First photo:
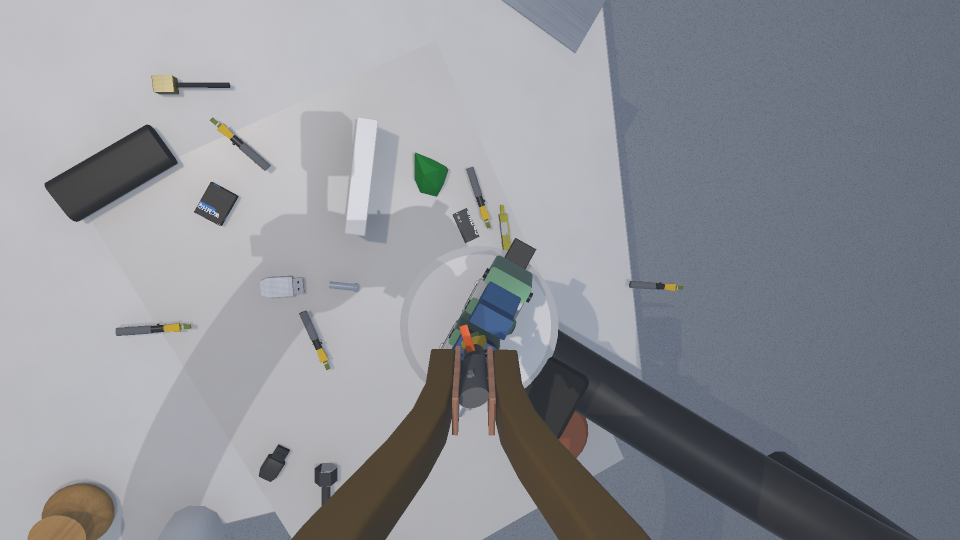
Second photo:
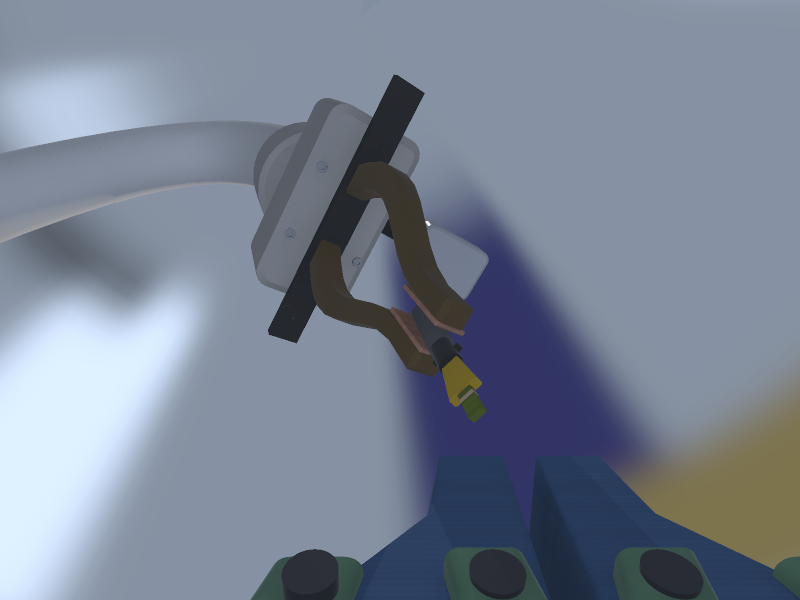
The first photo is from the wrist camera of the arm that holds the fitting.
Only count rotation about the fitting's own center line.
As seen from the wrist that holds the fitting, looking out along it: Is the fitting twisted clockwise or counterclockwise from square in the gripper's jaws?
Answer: counterclockwise
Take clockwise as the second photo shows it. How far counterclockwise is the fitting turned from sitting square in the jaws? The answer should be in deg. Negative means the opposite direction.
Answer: -18
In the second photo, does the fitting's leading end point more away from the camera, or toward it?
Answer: toward
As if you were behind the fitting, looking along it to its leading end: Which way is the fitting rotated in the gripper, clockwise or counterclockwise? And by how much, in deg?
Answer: 18° counterclockwise
